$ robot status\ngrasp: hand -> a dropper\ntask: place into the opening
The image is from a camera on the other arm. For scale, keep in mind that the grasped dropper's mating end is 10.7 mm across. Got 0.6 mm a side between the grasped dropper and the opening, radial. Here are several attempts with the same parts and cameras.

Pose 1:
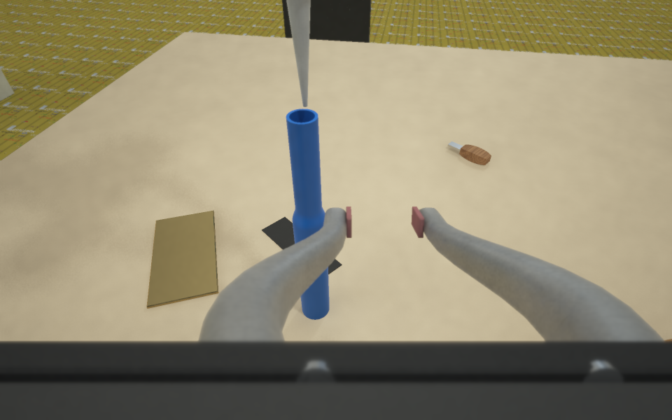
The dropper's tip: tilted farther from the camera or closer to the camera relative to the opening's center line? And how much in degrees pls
0.0°

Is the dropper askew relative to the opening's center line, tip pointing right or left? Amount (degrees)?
0.0°
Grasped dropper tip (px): [305, 105]
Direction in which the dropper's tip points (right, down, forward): [0.00, 0.76, 0.65]

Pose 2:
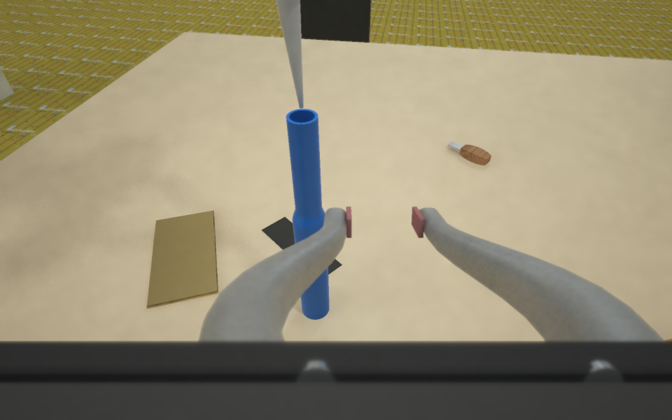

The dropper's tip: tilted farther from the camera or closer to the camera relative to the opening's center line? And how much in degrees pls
0.0°

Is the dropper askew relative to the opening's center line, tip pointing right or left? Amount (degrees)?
Right, 2.9°
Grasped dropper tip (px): [301, 107]
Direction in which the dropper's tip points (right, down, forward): [0.05, 0.75, 0.66]

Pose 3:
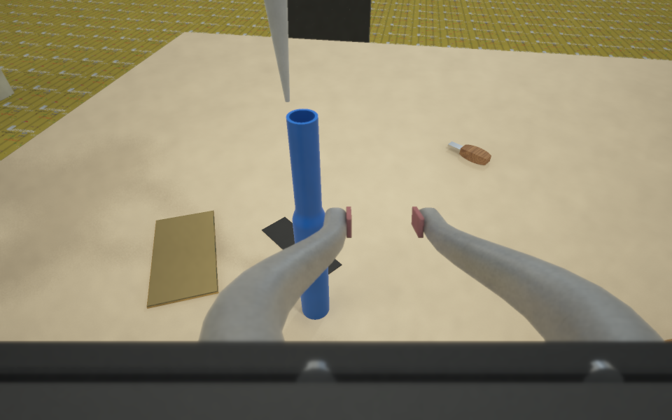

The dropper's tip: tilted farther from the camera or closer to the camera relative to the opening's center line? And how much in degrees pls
Farther, 0.4°

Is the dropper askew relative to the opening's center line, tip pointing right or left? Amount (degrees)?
Right, 1.2°
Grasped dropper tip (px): [287, 101]
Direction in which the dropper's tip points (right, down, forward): [0.02, 0.75, 0.66]

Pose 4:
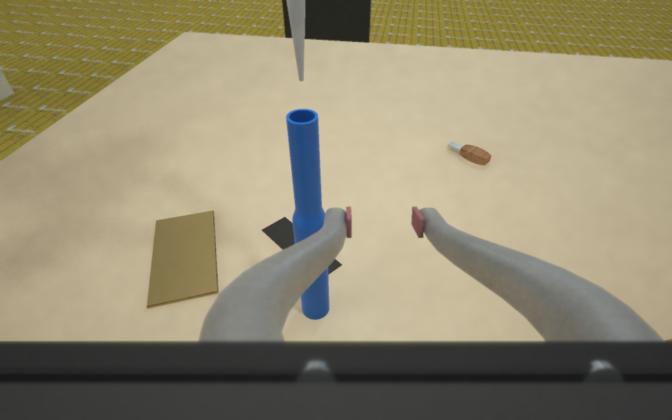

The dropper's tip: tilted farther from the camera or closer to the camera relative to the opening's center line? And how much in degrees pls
0.0°

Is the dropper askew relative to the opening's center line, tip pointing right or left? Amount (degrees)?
0.0°
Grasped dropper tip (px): [301, 80]
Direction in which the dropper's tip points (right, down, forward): [0.00, 0.76, 0.65]

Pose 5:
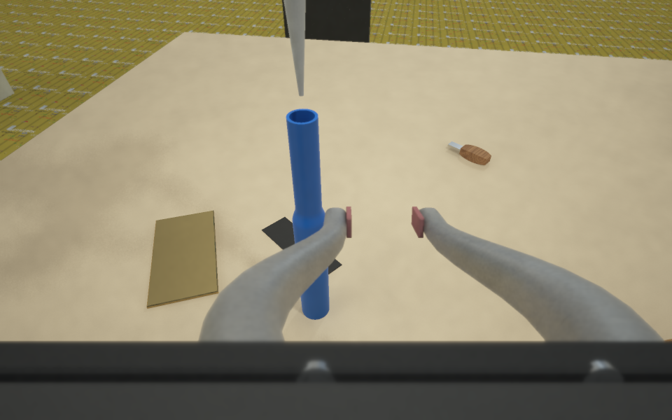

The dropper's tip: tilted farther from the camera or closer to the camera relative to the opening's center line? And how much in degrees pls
Closer, 0.4°

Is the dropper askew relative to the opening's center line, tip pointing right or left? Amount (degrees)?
0.0°
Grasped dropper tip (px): [301, 95]
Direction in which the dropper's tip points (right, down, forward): [0.00, 0.76, 0.65]

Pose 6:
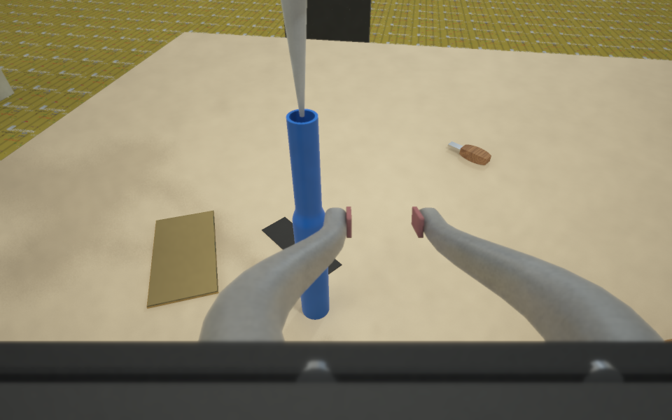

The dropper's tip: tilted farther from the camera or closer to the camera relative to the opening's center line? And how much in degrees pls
0.0°

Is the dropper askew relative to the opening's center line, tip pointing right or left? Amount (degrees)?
0.0°
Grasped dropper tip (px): [302, 115]
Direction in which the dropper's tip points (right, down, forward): [0.00, 0.76, 0.65]

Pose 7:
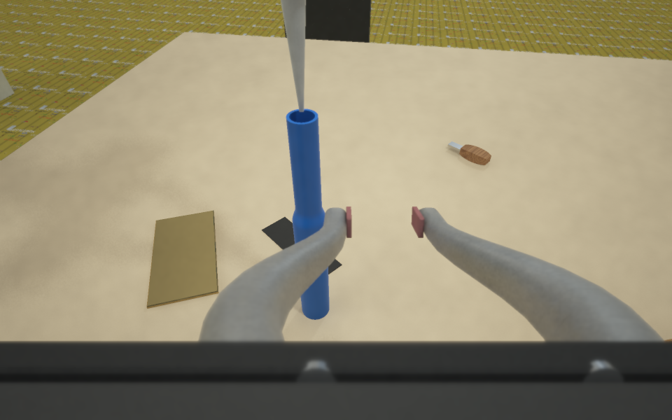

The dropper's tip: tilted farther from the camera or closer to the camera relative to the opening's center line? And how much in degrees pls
Closer, 0.2°

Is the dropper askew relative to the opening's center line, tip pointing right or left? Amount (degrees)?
Right, 0.2°
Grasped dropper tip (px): [301, 111]
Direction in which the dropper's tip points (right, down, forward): [0.00, 0.76, 0.65]

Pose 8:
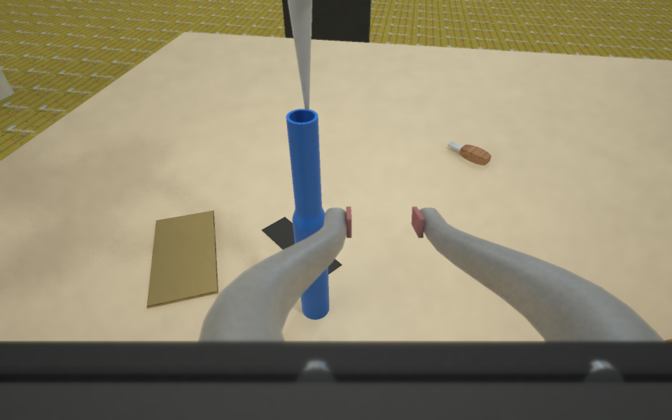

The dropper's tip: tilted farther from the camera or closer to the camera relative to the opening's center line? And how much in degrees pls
0.0°

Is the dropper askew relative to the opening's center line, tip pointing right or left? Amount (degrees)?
Right, 0.2°
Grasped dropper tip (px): [307, 109]
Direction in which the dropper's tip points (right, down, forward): [0.00, 0.76, 0.65]
